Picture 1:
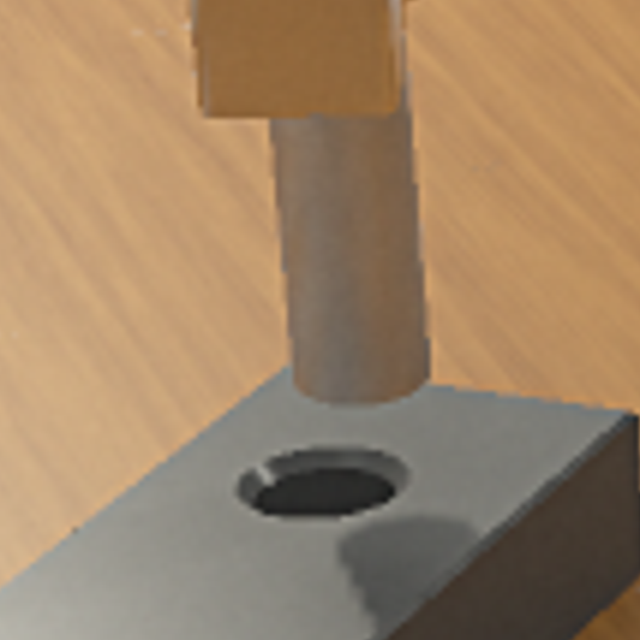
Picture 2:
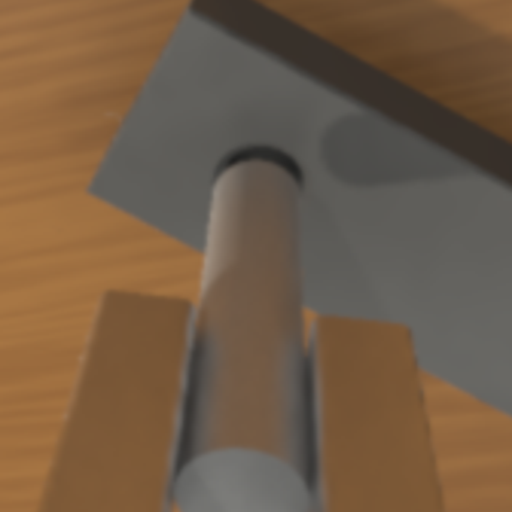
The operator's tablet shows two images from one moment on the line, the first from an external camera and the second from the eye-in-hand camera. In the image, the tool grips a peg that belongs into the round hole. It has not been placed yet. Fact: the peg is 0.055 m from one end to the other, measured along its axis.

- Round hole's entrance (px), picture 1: [323, 482]
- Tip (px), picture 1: [362, 374]
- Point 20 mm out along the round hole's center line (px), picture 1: [302, 287]
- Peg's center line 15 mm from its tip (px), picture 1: [349, 229]
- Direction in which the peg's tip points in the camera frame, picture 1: [0.03, 0.83, 0.56]
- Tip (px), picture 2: [256, 198]
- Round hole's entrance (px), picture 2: [262, 186]
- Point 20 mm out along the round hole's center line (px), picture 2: [249, 259]
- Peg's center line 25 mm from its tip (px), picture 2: [251, 302]
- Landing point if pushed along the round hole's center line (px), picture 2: [263, 162]
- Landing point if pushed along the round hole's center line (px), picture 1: [372, 478]

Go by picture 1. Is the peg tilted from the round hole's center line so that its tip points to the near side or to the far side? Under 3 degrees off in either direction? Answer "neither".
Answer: Far side

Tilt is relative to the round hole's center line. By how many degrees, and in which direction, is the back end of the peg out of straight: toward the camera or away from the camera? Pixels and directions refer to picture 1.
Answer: 4°, toward the camera
